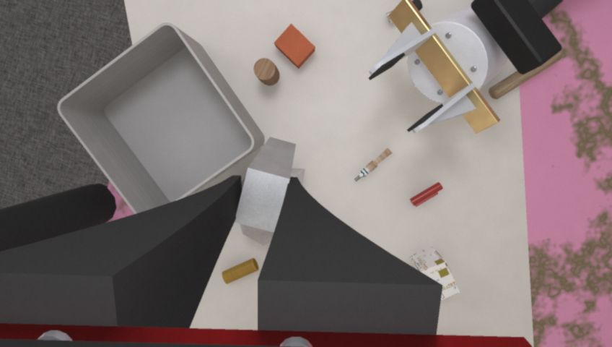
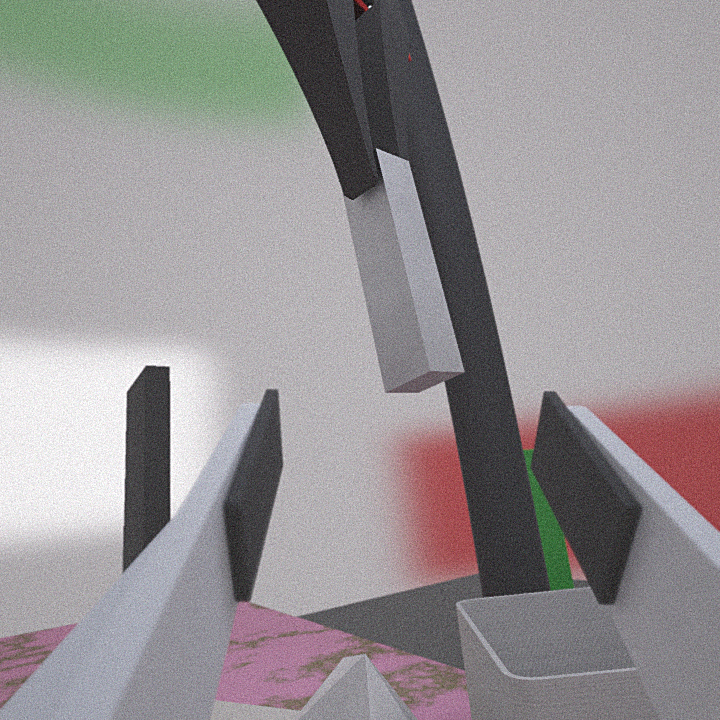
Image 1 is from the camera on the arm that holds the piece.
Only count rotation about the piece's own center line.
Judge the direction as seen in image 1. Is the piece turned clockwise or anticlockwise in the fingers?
clockwise
